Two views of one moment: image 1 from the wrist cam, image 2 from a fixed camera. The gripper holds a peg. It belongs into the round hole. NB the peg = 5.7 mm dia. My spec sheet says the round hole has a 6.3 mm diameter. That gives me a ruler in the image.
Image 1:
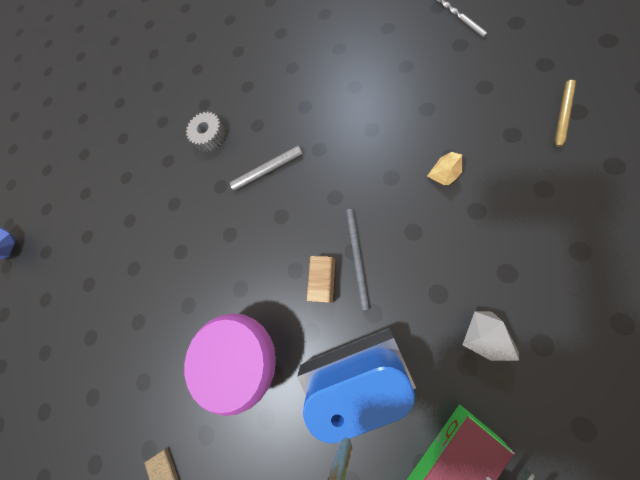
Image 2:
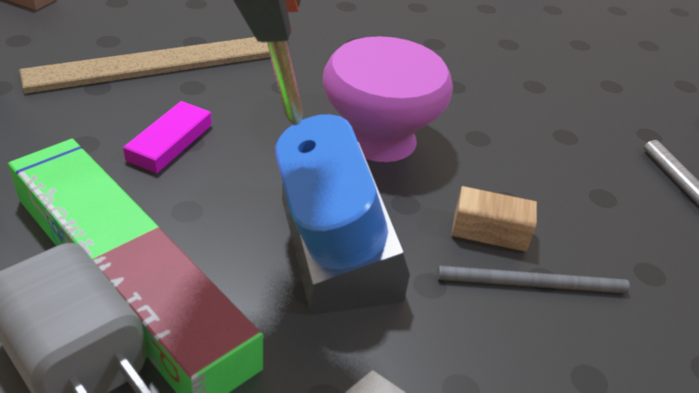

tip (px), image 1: [347, 440]
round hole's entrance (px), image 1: [337, 420]
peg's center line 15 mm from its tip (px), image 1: [338, 469]
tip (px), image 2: [296, 123]
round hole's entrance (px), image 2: [306, 146]
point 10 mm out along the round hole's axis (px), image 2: [297, 124]
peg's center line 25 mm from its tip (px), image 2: [278, 48]
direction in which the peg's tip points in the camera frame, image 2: [0.17, 0.83, 0.54]
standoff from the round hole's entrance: 14 mm
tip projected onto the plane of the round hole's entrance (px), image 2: [309, 155]
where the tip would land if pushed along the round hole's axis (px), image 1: [346, 417]
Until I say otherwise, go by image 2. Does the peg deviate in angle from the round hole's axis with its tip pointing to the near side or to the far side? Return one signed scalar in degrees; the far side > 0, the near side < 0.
-11.4
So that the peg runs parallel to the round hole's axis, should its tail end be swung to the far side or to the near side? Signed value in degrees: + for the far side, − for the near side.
-11.4
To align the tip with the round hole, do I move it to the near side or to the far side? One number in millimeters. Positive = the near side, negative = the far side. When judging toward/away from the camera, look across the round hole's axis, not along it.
-5
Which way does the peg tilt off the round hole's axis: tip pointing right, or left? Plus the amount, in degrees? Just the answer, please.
left, 7.4°
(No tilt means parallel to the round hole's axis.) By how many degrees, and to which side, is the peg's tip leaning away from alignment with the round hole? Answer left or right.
7.4 degrees, left
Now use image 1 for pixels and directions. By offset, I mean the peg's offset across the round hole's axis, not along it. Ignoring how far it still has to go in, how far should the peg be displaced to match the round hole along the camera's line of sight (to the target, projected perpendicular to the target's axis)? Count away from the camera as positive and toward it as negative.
+2 mm
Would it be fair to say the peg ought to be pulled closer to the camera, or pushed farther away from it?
pushed
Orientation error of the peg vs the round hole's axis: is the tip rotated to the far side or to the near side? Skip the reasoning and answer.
far side
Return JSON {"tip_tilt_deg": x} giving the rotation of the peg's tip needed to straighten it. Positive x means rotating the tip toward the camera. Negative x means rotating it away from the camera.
{"tip_tilt_deg": 1.7}
